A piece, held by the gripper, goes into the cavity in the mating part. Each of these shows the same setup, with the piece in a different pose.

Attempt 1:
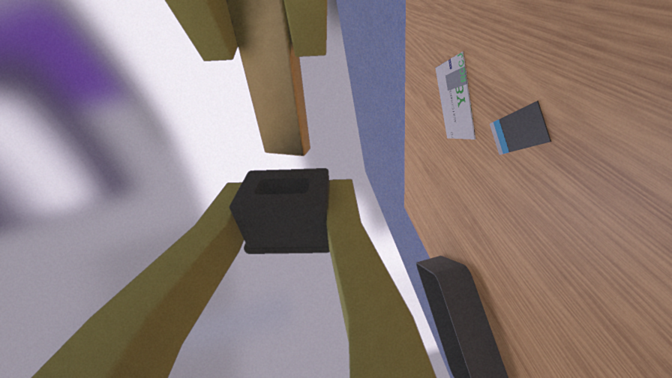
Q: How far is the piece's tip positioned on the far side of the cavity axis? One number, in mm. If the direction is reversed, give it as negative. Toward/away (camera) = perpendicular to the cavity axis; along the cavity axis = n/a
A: 16.5
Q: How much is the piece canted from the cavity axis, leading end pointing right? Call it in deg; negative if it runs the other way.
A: -1
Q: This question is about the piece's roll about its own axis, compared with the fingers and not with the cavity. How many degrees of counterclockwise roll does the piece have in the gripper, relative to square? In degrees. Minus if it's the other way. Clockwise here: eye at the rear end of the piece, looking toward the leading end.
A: -14
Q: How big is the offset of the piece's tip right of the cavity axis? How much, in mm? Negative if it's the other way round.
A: 4.7
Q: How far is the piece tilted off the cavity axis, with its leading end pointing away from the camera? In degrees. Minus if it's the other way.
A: -3
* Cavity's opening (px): (282, 185)
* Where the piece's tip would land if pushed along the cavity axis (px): (289, 160)

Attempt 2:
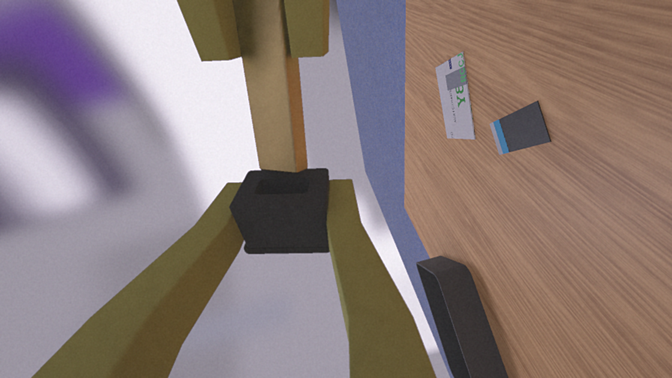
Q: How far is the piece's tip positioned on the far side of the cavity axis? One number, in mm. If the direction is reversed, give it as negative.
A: 5.6
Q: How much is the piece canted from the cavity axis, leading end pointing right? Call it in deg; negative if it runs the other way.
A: -6
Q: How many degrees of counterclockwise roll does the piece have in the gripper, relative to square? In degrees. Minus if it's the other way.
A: -21
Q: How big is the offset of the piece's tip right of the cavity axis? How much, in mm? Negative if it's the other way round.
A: 1.7
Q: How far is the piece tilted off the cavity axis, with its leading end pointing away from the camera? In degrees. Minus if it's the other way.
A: -18
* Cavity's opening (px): (282, 185)
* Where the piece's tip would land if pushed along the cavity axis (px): (285, 176)

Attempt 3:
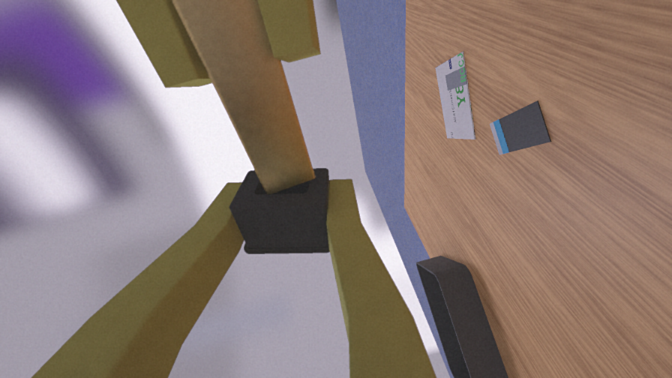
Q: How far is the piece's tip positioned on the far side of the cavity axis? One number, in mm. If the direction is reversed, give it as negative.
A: -1.0
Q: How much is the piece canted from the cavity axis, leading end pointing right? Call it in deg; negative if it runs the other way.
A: 7
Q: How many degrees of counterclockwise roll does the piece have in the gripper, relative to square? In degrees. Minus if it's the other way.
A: 19
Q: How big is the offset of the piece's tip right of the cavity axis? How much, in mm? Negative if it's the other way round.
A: 2.9
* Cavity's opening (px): (282, 185)
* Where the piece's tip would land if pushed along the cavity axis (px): (291, 185)

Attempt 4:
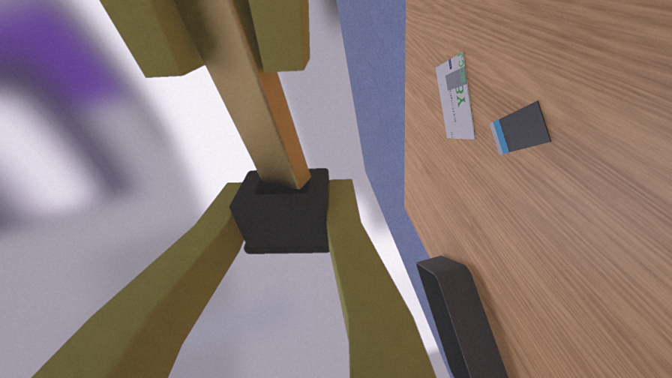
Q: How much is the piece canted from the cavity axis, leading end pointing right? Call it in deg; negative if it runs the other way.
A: 8
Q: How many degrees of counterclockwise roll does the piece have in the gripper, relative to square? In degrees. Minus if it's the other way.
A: -27
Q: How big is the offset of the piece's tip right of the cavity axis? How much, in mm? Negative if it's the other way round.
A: 1.7
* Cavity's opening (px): (282, 185)
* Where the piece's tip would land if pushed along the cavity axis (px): (287, 185)

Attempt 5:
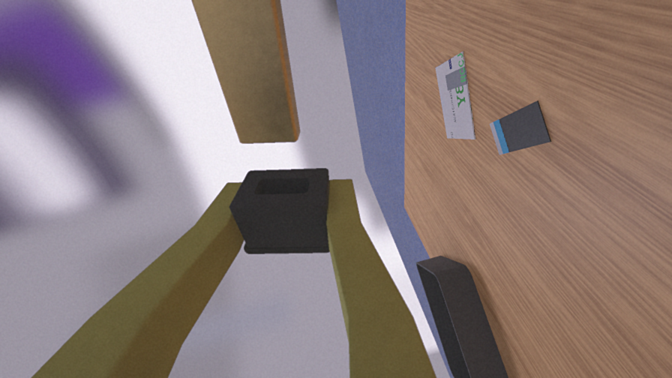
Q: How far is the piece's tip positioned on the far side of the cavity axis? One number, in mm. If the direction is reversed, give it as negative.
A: 0.0
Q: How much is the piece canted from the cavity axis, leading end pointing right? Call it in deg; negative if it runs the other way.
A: 0
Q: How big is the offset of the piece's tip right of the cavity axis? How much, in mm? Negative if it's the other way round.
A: 0.0
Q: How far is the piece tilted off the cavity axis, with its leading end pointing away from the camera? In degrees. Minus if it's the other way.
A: 0
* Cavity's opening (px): (282, 185)
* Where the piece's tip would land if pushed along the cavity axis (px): (282, 185)
